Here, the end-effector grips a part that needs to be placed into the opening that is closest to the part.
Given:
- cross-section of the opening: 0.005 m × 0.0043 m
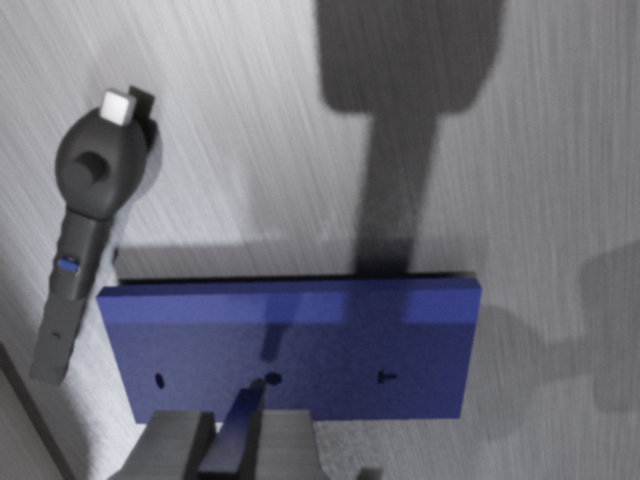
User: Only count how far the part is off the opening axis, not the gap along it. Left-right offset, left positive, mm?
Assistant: 3.2 mm
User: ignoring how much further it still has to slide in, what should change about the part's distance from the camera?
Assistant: make it farther
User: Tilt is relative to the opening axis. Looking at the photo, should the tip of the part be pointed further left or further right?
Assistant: It should be pointed further left.
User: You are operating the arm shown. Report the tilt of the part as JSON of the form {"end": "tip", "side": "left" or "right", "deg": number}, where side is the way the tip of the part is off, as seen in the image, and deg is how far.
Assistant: {"end": "tip", "side": "right", "deg": 6}
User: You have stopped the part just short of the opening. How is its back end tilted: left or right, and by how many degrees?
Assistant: Left, 6°
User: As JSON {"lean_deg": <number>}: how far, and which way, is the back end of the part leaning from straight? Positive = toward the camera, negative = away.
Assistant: {"lean_deg": 21}
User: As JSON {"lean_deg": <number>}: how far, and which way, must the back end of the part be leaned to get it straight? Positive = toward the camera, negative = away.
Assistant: {"lean_deg": -21}
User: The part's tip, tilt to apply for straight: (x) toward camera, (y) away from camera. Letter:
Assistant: x
